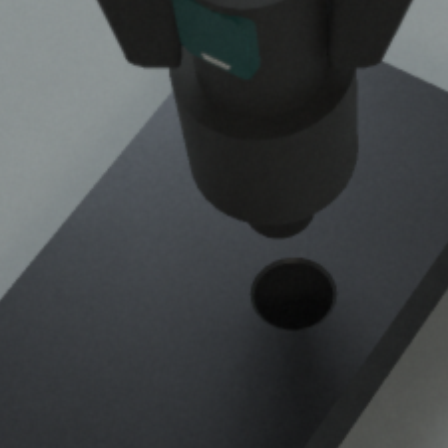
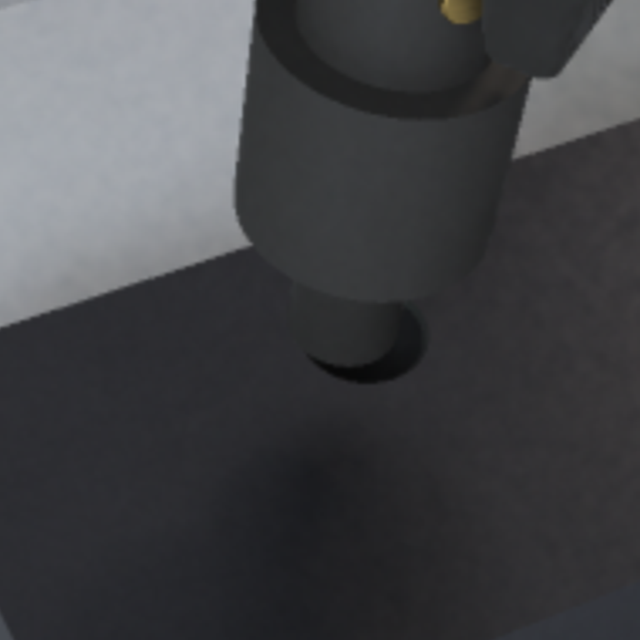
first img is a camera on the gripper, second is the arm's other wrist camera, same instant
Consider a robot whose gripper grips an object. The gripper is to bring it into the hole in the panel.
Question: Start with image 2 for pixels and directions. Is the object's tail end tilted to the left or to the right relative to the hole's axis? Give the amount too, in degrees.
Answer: Right, 4°

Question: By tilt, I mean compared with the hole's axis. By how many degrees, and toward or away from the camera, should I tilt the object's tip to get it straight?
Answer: 3 degrees, away from the camera.

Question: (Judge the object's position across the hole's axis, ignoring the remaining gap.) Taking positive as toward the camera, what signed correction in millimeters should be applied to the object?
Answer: -7.5 mm

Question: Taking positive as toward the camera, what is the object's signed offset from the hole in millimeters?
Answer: +7.5 mm

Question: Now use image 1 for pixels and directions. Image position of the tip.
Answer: (280, 209)

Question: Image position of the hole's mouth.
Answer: (293, 293)

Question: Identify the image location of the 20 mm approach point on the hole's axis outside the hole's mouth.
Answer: (291, 206)

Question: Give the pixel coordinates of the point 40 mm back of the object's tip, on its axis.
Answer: (256, 12)

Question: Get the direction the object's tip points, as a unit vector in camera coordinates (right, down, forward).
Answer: [0.09, 0.31, 0.95]

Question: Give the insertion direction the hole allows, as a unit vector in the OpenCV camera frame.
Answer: [0.05, 0.39, 0.92]

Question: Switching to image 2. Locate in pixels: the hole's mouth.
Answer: (364, 332)

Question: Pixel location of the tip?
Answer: (342, 327)

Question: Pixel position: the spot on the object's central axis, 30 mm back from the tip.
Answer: (394, 43)

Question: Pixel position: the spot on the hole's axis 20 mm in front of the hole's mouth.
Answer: (378, 173)

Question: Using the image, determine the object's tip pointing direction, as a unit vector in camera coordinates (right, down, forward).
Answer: [-0.15, 0.55, 0.82]

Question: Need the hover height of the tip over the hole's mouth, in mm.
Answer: 9.1 mm

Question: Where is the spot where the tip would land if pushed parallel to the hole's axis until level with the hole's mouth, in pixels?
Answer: (337, 394)

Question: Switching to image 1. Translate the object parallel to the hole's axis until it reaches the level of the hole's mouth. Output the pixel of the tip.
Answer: (281, 248)

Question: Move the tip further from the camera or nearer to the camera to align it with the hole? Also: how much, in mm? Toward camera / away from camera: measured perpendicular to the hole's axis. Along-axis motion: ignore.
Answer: Nearer, 7.6 mm
